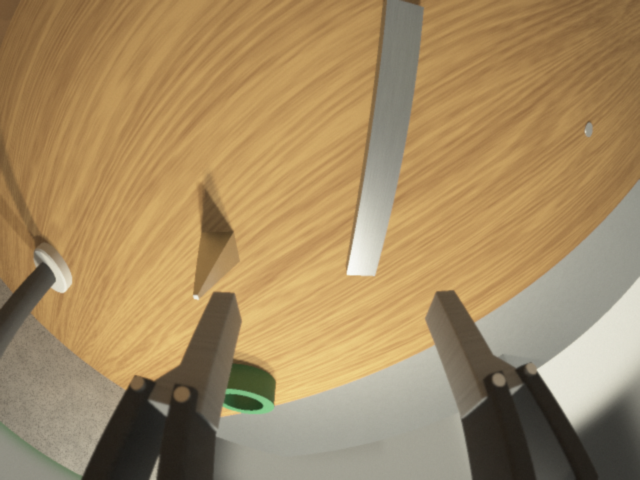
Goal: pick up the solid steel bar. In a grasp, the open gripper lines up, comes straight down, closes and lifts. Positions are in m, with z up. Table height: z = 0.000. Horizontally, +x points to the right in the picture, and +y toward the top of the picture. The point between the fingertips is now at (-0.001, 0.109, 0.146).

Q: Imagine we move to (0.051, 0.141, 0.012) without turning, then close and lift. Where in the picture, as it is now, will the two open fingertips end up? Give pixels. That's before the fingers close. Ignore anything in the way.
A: (342, 148) and (432, 155)

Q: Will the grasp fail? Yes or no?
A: Yes
